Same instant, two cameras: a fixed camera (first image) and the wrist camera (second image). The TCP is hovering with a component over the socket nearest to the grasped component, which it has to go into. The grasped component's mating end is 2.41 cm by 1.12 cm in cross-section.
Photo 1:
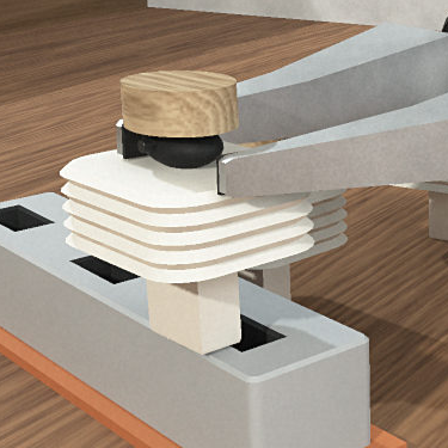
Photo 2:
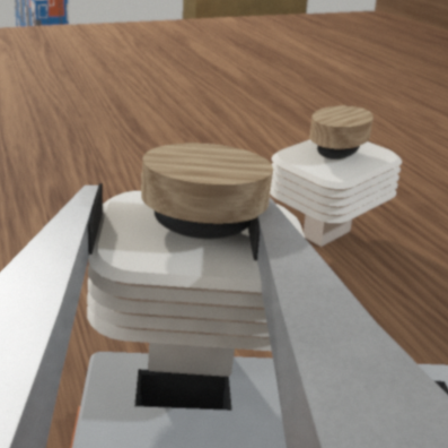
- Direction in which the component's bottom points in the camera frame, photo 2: [-0.06, 0.93, 0.35]
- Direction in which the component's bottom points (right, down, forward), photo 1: [0.02, 0.98, 0.18]
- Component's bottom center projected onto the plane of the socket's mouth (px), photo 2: (189,361)
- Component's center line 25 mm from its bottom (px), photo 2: (195,289)
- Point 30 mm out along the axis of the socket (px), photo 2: (187,300)

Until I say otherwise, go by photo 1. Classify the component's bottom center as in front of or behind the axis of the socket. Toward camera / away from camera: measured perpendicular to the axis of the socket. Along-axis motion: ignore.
In front
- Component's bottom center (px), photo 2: (189,360)
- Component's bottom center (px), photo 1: (195,336)
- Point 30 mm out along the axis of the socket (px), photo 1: (230,215)
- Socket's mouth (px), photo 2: (183,388)

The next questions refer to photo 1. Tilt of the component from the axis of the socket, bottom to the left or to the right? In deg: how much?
1° right

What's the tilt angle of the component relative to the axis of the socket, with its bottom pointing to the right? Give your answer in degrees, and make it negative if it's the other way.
1
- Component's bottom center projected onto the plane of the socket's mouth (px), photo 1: (195,338)
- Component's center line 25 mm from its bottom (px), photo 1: (188,239)
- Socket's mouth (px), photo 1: (234,328)
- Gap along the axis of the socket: 0.6 mm

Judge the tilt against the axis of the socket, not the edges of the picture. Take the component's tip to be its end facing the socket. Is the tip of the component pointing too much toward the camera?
Yes

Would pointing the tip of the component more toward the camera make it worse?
Yes
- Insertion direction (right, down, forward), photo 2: [-0.02, 0.94, 0.35]
